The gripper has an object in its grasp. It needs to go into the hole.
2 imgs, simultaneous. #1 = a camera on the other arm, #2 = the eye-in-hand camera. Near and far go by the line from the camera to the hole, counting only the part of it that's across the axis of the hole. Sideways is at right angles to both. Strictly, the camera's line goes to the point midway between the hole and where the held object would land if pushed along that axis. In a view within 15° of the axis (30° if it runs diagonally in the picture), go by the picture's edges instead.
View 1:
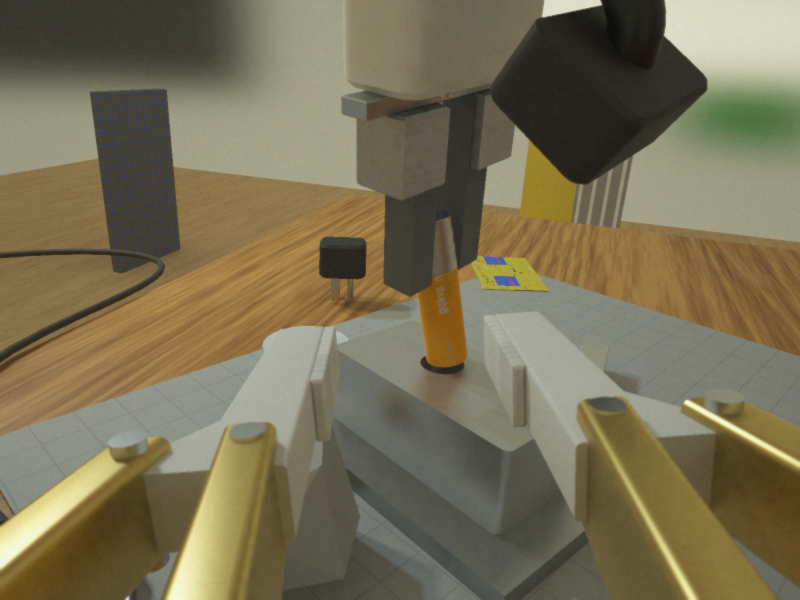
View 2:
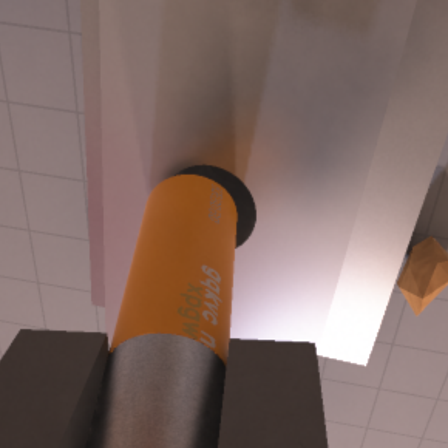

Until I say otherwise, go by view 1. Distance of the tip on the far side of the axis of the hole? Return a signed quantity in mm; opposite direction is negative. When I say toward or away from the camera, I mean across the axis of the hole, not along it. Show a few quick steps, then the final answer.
View 1: tip at [447, 357], hole at [442, 363]
View 2: tip at [191, 213], hole at [209, 211]
Let g be the gap along the axis, d the offset away from view 1's camera, and s the offset to the right in view 1
s ≈ 1.8 mm
In view 1 it looks 2.9 mm out along the axis: 0.89 g + 0.46 d = 2.9
In view 2 it looks 2.1 mm out along the axis: 0.5 g + 0.75 d - 0.43 s = 2.1
Solving: g = 1.9 mm, d = 2.5 mm
Answer: +2.5

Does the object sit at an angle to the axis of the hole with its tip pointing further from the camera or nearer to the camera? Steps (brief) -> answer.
Tip at [447, 357]
30 mm back along its center line: [438, 295]
If it were straight, that would be at [452, 294]
The difference has a component of 1.4 px nearer to the camera
At about 0.85 px/mm, that's 1.4 / 0.85 = 1.6 mm
Its back end leans asin(1.6 / 30) = 3° that way, so its tip points further from the camera
Answer: further

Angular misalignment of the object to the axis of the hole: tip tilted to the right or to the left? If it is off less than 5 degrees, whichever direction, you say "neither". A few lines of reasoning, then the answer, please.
Tip at [447, 357]
30 mm back along its center line: [438, 295]
If it were straight, that would be at [452, 294]
The difference has a component of 13.6 px to the left
At about 2.37 px/mm, that's 13.6 / 2.37 = 5.7 mm
Its back end leans asin(5.7 / 30) = 11° that way, so its tip points to the right
Answer: right

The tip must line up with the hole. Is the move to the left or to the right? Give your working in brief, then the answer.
Tip at [447, 357], hole at [442, 363]
Gap along the axis ≈ 2.0 mm
Pushed straight in, it lands at [446, 361]
Its miss has a component of 4.1 px to the right
Scale that way ≈ 2.27 px/mm
Offset = 4.1 / 2.27 = 1.8 mm
Answer: left
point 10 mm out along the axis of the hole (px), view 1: [444, 342]
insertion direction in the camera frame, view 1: [-0.05, 0.93, 0.37]
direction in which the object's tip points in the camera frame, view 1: [0.15, 0.91, 0.40]
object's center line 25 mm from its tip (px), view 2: [179, 296]
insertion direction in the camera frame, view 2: [0.17, -0.61, 0.78]
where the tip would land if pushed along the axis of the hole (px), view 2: [194, 209]
